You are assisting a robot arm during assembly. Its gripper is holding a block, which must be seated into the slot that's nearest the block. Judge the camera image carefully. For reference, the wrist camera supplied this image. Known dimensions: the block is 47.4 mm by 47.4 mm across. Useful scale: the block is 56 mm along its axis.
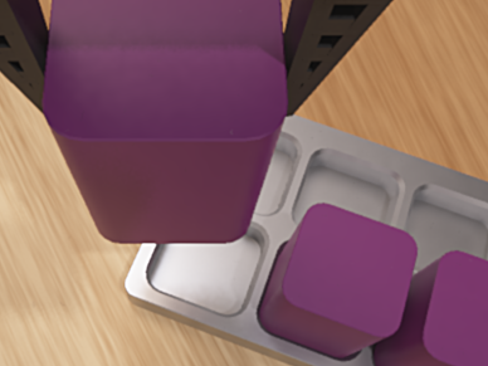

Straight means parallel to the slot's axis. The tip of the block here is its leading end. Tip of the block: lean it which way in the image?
Left

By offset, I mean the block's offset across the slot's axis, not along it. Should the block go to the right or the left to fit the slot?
It should go to the right.

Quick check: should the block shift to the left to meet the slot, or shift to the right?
It should shift to the right.

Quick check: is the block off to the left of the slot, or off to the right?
It's off to the left.

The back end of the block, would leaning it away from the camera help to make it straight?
Yes

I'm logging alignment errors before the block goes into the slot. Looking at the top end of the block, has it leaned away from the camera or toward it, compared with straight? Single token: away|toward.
toward

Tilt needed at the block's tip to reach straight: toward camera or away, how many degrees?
Toward, 3°

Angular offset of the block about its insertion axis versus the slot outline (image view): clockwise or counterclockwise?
counterclockwise

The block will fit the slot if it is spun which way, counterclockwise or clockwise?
clockwise

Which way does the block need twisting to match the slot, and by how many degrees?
Clockwise, 21°

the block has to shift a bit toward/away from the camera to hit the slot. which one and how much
away, 8 mm

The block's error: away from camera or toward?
Toward the camera.

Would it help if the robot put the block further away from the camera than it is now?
Yes
